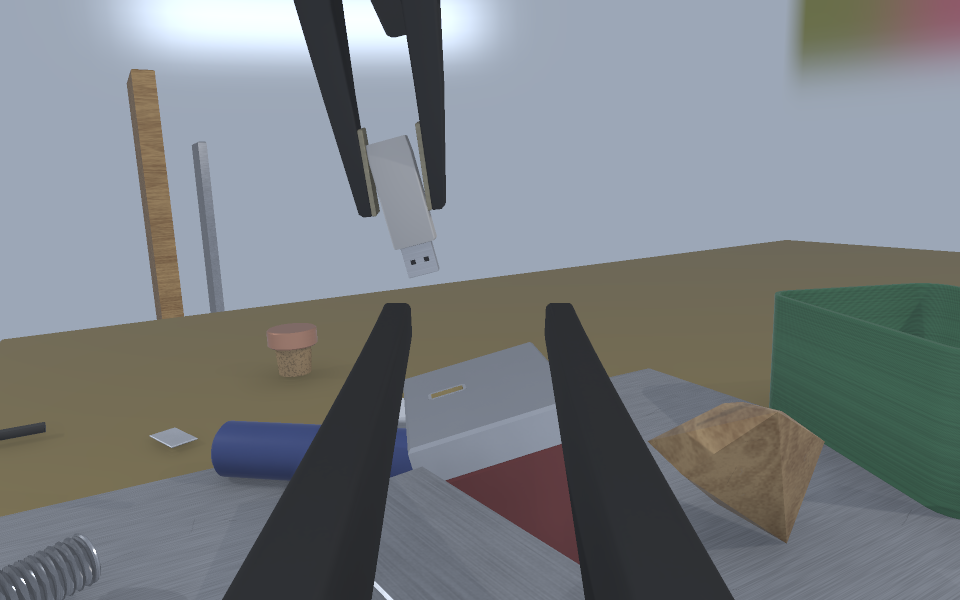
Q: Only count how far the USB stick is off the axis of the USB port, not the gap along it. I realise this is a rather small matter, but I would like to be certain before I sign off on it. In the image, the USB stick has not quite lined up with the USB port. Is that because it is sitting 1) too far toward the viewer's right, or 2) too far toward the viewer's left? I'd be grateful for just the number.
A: 1

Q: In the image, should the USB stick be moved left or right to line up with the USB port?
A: Left

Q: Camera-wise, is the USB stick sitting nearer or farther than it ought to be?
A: farther

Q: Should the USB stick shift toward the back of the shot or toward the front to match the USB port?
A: Toward the front
